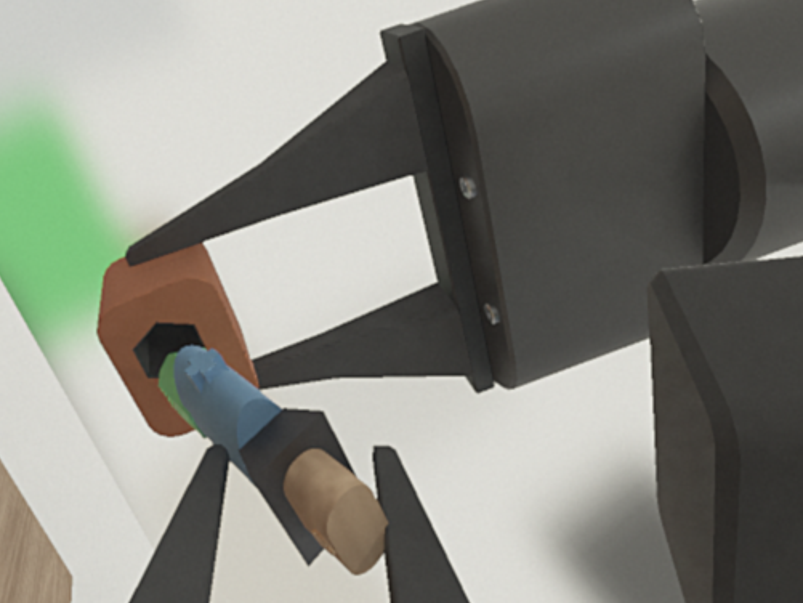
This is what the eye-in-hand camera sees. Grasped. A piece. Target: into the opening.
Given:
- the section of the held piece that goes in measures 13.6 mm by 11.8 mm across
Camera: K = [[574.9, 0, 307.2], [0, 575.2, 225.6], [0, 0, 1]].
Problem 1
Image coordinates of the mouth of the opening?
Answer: (170, 351)

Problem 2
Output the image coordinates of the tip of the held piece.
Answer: (176, 366)

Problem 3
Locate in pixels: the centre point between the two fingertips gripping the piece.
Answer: (301, 451)

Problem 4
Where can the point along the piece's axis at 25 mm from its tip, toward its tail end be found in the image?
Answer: (234, 418)

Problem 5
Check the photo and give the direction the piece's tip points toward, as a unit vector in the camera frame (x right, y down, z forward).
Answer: [-0.61, -0.20, 0.77]

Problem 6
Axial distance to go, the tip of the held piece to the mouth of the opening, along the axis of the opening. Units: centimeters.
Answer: 0.15 cm

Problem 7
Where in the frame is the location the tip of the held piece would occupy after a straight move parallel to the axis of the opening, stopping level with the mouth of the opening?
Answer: (176, 362)

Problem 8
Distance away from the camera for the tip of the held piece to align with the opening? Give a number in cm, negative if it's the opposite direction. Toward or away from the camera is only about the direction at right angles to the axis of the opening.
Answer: -0.31

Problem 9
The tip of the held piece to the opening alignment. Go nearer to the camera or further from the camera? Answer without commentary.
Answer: nearer

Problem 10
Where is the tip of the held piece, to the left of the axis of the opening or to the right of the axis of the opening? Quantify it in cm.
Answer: 0.08 cm right

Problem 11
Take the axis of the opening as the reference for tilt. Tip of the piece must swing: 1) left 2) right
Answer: 2

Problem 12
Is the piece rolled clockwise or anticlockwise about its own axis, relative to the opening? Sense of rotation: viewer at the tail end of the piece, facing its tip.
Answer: anticlockwise

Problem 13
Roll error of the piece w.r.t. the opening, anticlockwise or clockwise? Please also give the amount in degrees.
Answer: 5 degrees anticlockwise

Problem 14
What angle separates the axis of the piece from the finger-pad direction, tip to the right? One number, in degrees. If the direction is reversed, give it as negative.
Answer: -37

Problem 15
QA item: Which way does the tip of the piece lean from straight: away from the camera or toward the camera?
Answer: The tip leans 7° away from the camera.

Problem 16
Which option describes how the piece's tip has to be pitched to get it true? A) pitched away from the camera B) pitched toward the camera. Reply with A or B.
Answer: B
